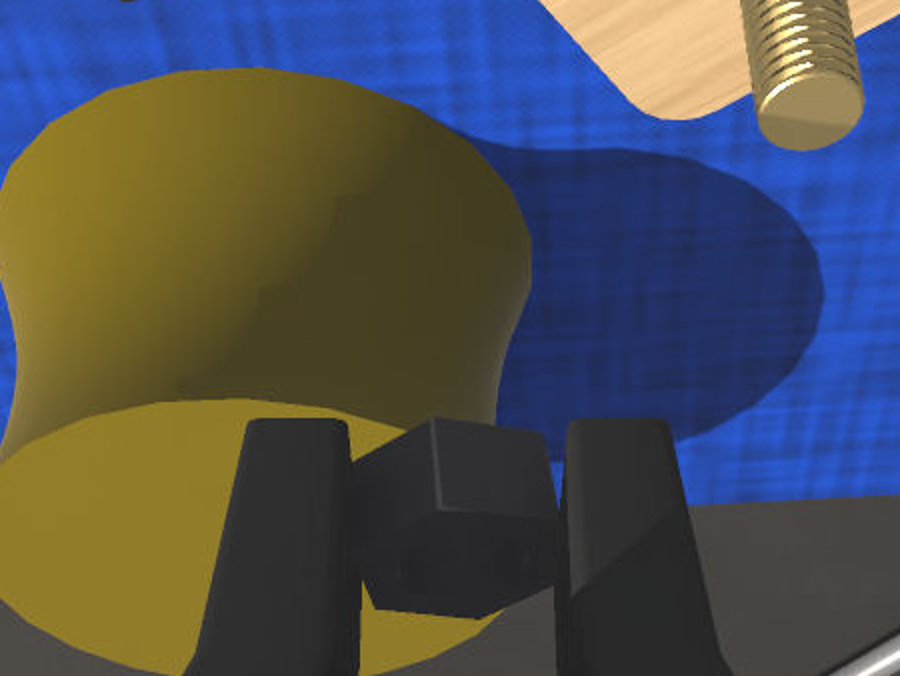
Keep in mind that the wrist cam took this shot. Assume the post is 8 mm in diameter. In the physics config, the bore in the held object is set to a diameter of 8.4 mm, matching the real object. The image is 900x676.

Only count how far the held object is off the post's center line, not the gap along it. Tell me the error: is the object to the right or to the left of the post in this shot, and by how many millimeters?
To the left, 27 millimeters

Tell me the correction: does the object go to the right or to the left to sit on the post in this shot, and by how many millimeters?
To the right, 27 millimeters

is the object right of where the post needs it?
no

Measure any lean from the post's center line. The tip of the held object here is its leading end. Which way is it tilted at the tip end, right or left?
left
